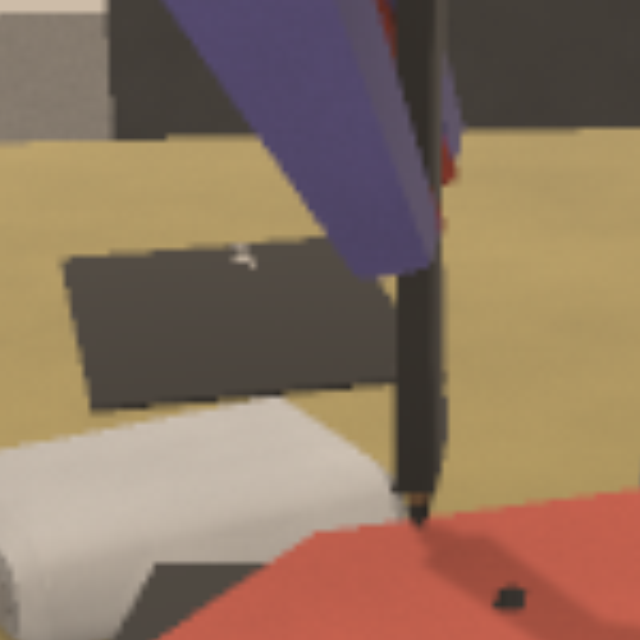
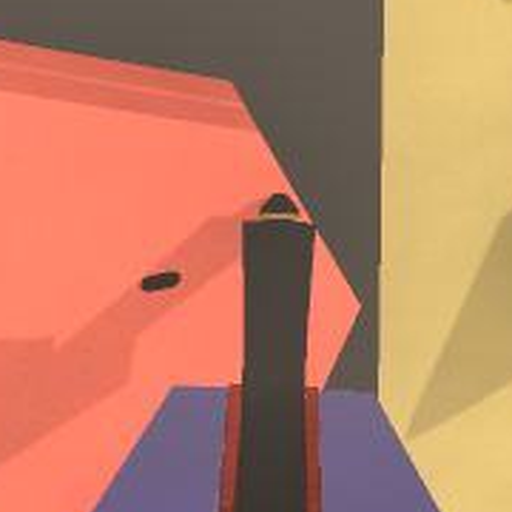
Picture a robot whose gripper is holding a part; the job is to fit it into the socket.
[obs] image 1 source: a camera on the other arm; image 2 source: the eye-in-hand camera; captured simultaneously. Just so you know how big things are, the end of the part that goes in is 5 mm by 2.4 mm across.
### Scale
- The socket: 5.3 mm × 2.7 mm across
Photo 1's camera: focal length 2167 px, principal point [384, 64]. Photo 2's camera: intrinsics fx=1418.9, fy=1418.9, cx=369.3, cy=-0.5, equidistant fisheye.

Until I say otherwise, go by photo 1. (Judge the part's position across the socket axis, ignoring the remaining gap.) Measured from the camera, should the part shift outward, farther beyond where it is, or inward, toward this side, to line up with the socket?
Inward
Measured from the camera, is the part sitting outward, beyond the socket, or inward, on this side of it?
Outward
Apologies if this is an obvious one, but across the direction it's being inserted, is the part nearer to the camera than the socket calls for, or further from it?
further
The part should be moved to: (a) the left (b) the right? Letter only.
b
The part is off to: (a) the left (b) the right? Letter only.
a
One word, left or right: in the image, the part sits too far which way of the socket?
left
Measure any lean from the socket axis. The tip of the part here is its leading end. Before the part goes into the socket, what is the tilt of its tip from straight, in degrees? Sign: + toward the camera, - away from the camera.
-20°
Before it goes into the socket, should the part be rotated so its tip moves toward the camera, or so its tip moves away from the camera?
It should be rotated so its tip moves toward the camera.
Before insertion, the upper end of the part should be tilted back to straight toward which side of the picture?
Left
